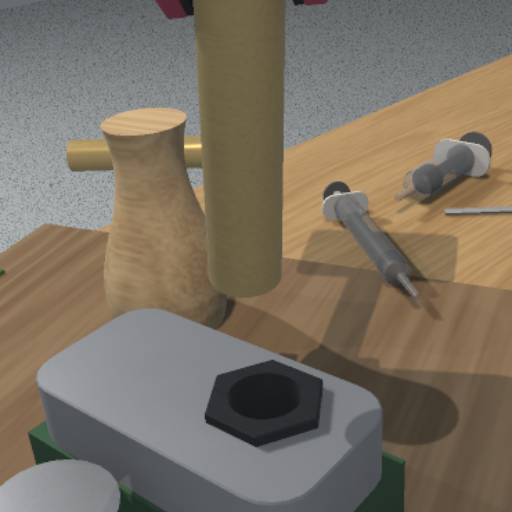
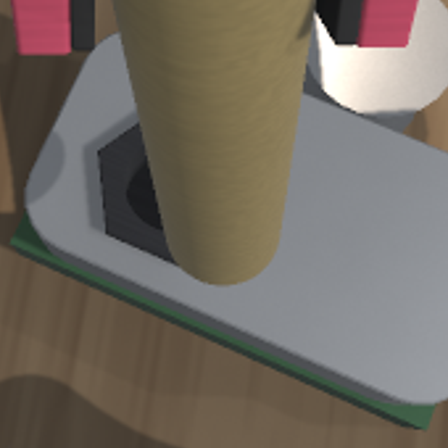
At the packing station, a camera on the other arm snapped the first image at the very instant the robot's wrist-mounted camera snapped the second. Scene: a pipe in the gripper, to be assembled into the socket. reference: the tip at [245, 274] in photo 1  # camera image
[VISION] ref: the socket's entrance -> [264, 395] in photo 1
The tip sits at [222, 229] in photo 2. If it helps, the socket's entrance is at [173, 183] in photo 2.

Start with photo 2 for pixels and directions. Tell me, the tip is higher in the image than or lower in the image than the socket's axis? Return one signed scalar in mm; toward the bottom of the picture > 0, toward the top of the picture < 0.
14.4
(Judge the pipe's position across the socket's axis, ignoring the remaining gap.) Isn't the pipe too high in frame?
No
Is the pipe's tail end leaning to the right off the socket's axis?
no
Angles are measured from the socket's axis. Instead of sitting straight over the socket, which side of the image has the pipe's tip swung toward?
Right
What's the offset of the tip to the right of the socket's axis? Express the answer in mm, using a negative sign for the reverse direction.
7.0
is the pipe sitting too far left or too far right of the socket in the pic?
too far right
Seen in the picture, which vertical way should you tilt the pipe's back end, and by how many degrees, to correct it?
Down, 8°
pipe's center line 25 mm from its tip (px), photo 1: [243, 195]
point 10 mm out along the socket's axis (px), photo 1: [262, 364]
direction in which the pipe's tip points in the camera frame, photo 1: [0.04, 0.78, 0.62]
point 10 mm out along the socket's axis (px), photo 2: [175, 172]
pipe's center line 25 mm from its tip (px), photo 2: [220, 177]
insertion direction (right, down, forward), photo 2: [0.01, 0.25, 0.97]
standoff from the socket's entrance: 28.6 mm
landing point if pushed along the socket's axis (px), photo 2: [209, 253]
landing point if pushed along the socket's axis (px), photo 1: [252, 361]
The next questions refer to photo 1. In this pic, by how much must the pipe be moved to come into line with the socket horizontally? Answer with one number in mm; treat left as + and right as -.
-2.5 mm
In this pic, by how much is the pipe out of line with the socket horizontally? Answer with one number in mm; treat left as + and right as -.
+2.5 mm
